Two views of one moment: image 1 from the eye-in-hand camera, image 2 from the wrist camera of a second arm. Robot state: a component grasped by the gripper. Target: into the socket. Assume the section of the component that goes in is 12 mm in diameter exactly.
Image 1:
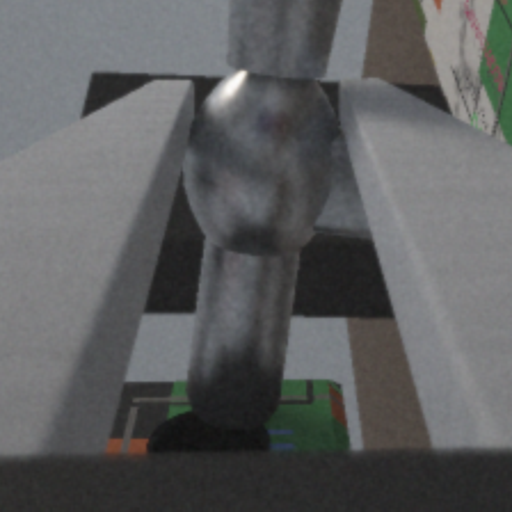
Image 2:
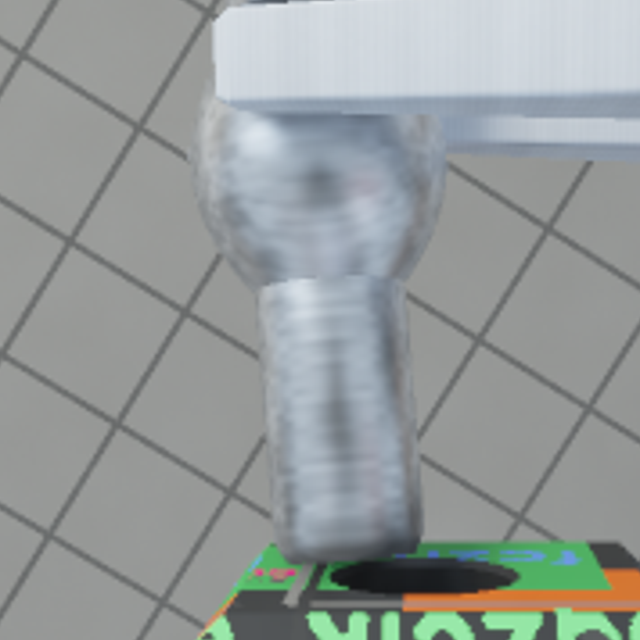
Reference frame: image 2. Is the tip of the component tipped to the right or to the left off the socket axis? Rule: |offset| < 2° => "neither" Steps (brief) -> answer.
Tip at (351, 557)
30 mm back along its center line: (320, 181)
If it were straight, that would be at (347, 171)
The difference has a component of 29.1 px to the left
At about 12.95 px/mm, that's 29.1 / 12.95 = 2.2 mm
Its rear end leans asin(2.2 / 30) = 4° that way, so its tip points to the right
Final answer: right
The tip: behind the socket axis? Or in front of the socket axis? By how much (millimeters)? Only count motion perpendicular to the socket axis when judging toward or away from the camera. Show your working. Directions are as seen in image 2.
Image 2: tip at (351, 557), socket at (424, 575)
Image 1: tip at (231, 407), socket at (208, 444)
Let g be the gap along the axis, d the offset away from image 2's camera, and s the offset to the right in image 2
s ≈ -5.7 mm
In image 2 it looks 1.4 mm out along the axis: 0.98 g + 0.2 d + 0.01 s = 1.4
In image 1 it looks 2.9 mm across the axis (right is positive): 1.0 d - 0.03 s = 2.9
Solving: g = 0.9 mm, d = 2.7 mm
Final answer: 2.7 mm behind
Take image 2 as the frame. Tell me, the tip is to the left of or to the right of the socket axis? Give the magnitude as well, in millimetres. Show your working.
Tip at (351, 557), socket at (424, 575)
Gap along the axis ≈ 0.9 mm
Pushed straight in, it lands at (351, 569)
Its miss has a component of 73.0 px to the left
Scale that way ≈ 12.8 px/mm
Offset = 73.0 / 12.8 = 5.7 mm
Final answer: 5.7 mm left
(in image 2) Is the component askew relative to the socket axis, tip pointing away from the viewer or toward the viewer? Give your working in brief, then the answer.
If it were straight, the component would be seen about 79° from end-on
It's seen about 87° from end-on
Its rear end leans 87 - 79 = 8° away from the viewer, so its tip points toward the viewer
Final answer: toward
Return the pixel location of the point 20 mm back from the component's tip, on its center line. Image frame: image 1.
(252, 250)
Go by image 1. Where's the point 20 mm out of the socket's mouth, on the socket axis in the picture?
(206, 283)
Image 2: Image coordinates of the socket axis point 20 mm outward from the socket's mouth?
(424, 316)
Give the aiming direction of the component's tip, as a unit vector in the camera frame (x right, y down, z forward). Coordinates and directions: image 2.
[0.08, 1.00, 0.00]
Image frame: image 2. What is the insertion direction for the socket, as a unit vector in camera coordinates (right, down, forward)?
[0.00, 0.99, 0.14]
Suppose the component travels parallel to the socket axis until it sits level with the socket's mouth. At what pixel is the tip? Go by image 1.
(231, 414)
